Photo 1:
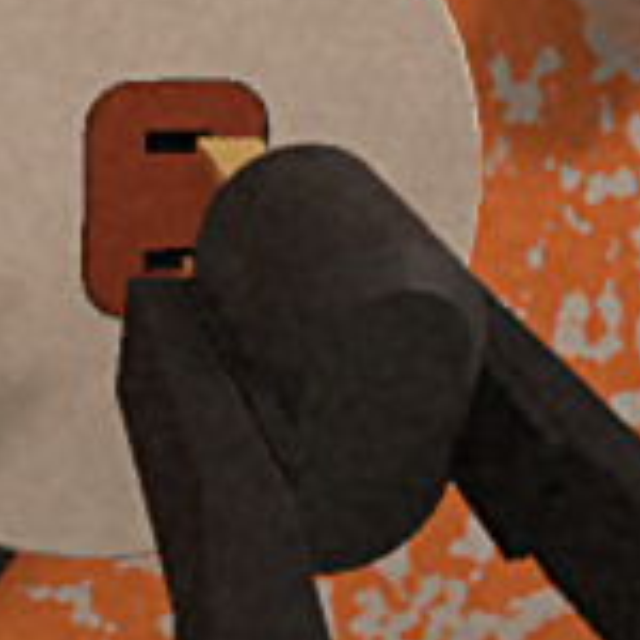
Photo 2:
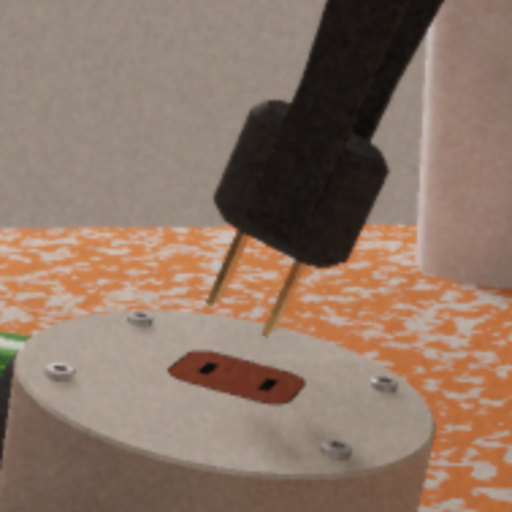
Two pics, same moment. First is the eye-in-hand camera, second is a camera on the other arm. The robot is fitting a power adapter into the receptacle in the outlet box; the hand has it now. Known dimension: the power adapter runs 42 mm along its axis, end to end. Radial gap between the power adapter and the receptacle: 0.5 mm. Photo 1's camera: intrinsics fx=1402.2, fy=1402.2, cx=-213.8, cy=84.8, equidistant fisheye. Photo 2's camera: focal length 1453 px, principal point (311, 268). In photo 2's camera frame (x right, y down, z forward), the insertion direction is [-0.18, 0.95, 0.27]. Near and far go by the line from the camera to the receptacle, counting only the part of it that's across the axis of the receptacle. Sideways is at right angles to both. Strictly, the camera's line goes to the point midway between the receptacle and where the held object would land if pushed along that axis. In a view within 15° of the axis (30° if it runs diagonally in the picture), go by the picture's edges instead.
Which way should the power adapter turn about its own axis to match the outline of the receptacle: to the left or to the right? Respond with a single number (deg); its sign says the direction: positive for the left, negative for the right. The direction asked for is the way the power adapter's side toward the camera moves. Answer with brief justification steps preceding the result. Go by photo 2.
Across its tip, its midline runs from (210, 300) to (272, 334)
Matched to the receptacle, that would run from (210, 300) to (272, 333)
So it's rolled about 1° to the left
Answer: -1

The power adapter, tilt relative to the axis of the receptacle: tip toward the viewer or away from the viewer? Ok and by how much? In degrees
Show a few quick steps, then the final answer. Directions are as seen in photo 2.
Tip at (241, 317)
10 mm back along its center line: (260, 274)
If it were straight, that would be at (249, 269)
The difference has a component of 1.1 px toward the viewer
At about 1.42 px/mm, that's 1.1 / 1.42 = 0.8 mm
Its back end leans asin(0.8 / 10) = 5° that way, so its tip points away from the viewer
Answer: 5 degrees away

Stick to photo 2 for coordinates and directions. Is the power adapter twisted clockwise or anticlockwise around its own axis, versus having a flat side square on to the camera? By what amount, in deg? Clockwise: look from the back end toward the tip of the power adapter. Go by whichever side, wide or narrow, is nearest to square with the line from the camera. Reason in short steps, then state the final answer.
Across its tip, its midline runs from (210, 300) to (272, 334)
Square to the camera, that would run from (208, 302) to (273, 331)
So it's rolled about 11° clockwise
Answer: 11 degrees clockwise

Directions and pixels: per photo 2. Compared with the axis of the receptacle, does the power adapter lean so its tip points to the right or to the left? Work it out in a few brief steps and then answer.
Tip at (241, 317)
10 mm back along its center line: (260, 274)
If it were straight, that would be at (249, 269)
The difference has a component of 11.4 px to the right
At about 5.09 px/mm, that's 11.4 / 5.09 = 2.2 mm
Its back end leans asin(2.2 / 10) = 13° that way, so its tip points to the left
Answer: Left

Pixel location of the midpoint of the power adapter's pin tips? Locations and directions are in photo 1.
(219, 204)

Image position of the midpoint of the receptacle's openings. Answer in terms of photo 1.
(177, 201)

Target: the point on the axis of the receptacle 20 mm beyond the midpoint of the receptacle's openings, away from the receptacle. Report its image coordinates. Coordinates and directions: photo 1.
(237, 238)

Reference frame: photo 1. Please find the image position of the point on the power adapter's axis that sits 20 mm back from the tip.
(283, 298)

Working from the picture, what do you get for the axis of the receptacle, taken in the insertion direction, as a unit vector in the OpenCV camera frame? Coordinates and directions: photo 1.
[-0.01, -0.09, 1.00]

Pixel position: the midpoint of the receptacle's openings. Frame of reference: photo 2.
(237, 376)

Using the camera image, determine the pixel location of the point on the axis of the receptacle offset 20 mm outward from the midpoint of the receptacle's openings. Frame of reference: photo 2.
(254, 282)

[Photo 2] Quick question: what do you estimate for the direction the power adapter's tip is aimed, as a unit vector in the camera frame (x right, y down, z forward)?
[-0.39, 0.86, 0.33]

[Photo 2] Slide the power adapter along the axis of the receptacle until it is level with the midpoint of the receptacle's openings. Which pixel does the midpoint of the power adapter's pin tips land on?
(231, 373)

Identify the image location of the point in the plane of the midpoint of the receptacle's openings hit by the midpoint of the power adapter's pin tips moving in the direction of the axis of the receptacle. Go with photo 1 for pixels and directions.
(184, 185)
